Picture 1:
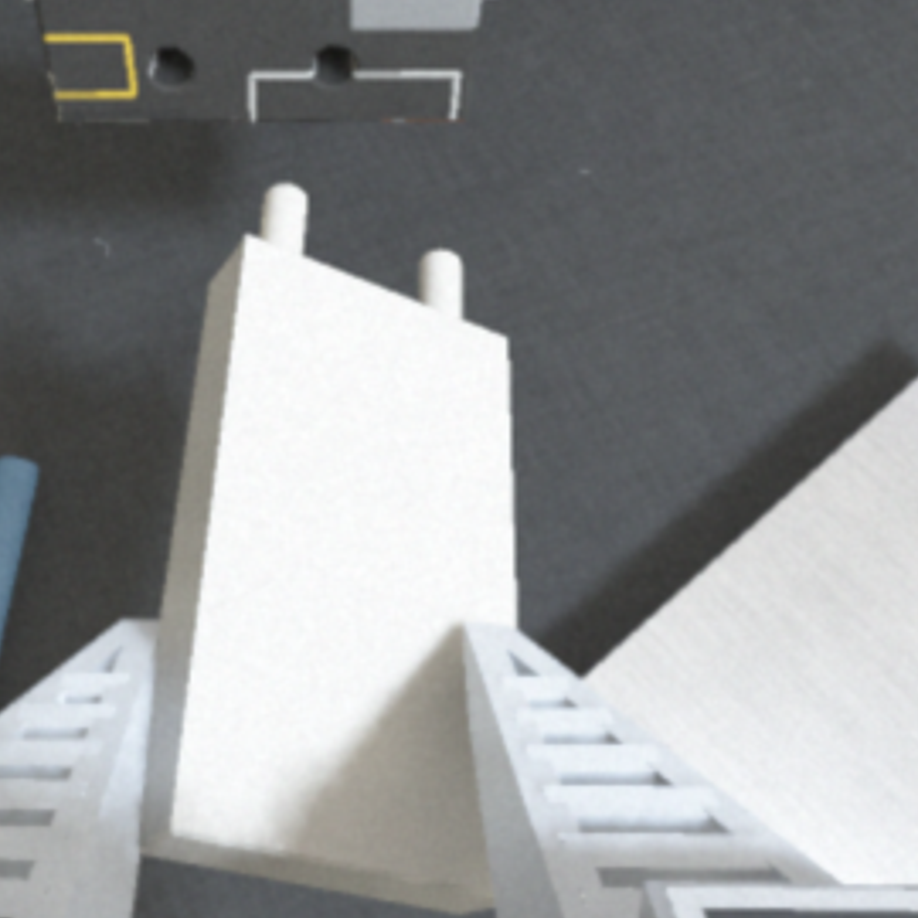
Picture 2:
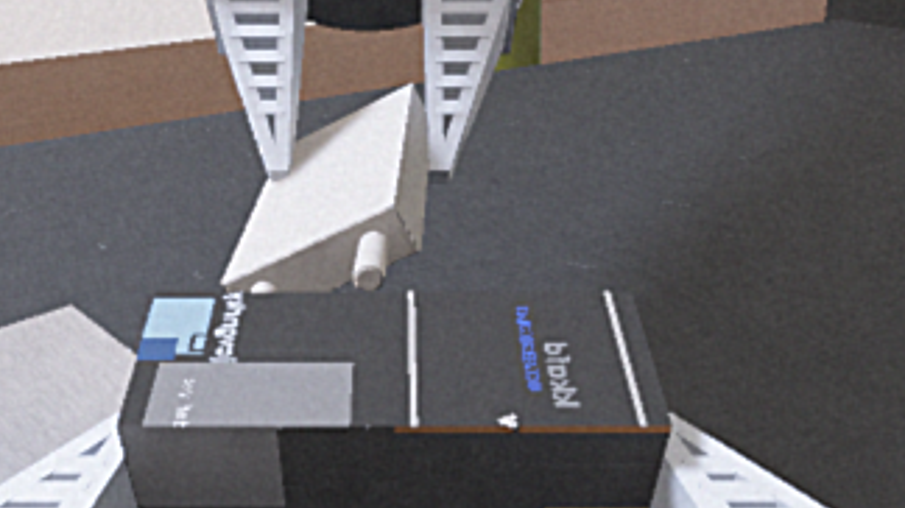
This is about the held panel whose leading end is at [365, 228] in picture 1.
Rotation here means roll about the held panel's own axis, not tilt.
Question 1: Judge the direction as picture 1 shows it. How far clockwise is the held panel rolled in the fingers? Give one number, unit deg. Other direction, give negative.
28.5
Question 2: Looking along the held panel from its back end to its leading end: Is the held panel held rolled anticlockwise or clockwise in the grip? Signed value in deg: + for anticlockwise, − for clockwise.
-28.5
